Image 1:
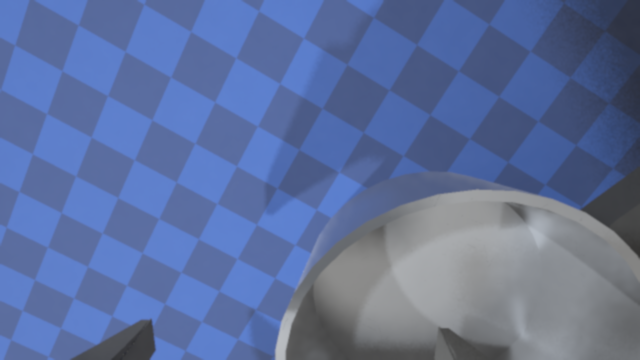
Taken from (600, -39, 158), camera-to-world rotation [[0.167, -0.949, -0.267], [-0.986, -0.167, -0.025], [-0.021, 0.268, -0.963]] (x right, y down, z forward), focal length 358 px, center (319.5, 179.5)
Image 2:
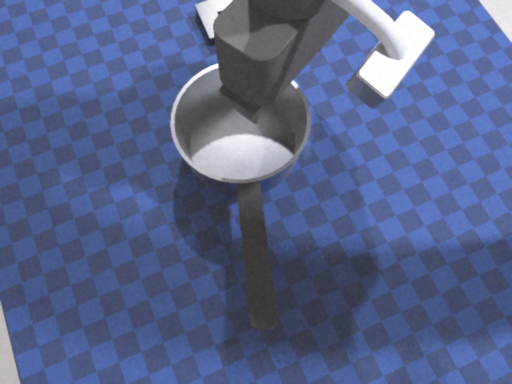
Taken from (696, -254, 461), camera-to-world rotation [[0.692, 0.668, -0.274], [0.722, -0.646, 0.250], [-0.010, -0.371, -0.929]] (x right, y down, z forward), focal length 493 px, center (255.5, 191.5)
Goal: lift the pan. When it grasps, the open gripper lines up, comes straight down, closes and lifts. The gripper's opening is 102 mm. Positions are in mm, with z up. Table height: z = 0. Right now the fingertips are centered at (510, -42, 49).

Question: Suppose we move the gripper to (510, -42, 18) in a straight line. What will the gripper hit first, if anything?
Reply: Nothing
